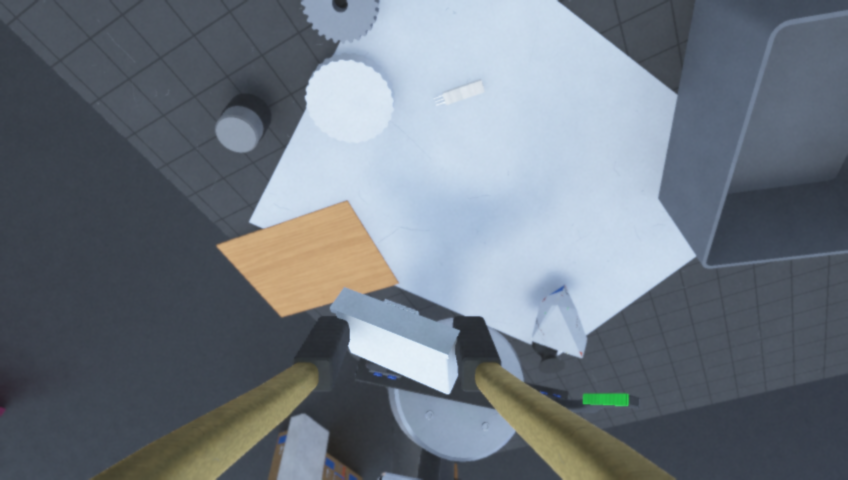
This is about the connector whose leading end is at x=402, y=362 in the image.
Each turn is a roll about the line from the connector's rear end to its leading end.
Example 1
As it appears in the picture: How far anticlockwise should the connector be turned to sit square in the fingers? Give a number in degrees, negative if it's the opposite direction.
26.2

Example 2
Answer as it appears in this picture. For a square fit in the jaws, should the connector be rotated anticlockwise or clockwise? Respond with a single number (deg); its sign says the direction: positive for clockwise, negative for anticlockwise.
-26.2
